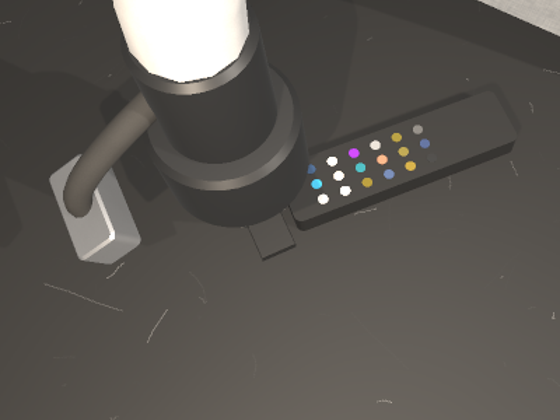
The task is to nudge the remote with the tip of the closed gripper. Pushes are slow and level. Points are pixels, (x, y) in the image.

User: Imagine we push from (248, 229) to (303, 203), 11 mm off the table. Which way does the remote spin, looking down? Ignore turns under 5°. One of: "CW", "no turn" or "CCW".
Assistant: no turn
